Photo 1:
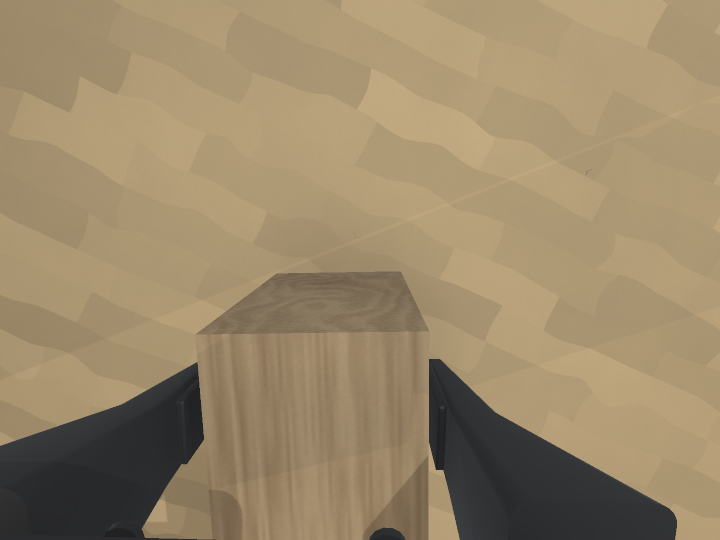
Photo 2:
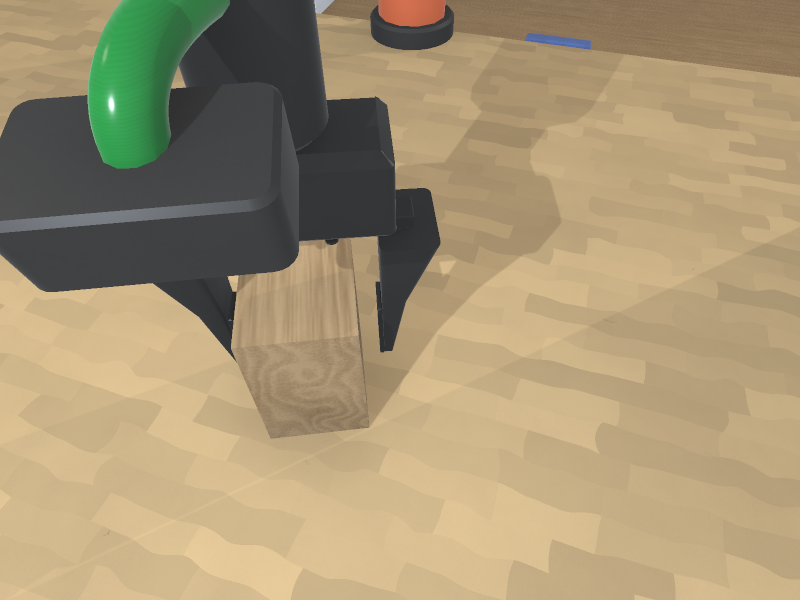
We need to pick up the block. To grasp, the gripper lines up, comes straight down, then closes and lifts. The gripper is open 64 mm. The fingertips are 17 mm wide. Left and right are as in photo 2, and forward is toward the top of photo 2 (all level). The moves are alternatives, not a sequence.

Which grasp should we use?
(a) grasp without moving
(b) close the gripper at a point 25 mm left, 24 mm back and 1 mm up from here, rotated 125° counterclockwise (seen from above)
(a)

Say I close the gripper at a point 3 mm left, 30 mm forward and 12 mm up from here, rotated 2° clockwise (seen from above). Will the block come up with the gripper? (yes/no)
yes

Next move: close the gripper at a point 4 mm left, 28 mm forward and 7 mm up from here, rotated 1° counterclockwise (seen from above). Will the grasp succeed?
Yes.

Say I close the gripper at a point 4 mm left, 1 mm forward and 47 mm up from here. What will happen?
The fingers miss it, and close on air.

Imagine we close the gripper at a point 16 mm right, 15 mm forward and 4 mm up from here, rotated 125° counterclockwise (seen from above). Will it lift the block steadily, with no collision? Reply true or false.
false

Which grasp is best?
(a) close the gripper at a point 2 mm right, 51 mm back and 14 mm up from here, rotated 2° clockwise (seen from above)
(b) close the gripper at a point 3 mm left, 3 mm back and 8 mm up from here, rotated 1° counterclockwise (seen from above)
(b)
